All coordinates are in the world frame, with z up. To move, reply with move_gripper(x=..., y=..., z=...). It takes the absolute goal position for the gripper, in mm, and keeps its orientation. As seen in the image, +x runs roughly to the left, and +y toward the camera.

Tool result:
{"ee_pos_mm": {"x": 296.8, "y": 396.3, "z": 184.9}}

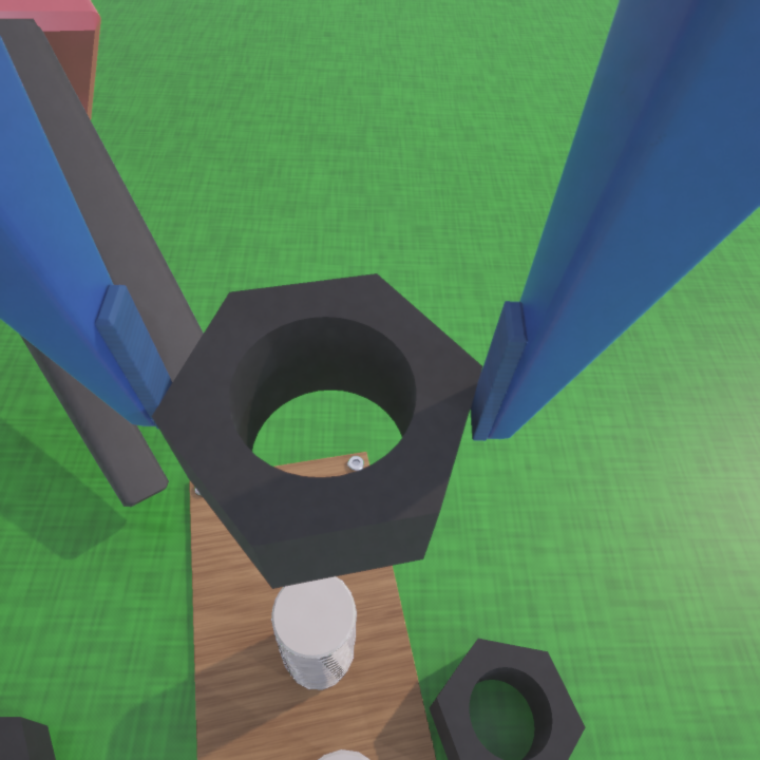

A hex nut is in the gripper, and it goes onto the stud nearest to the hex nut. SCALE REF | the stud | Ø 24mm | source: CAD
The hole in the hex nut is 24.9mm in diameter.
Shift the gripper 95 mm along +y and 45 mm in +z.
move_gripper(x=296.8, y=491.3, z=229.9)
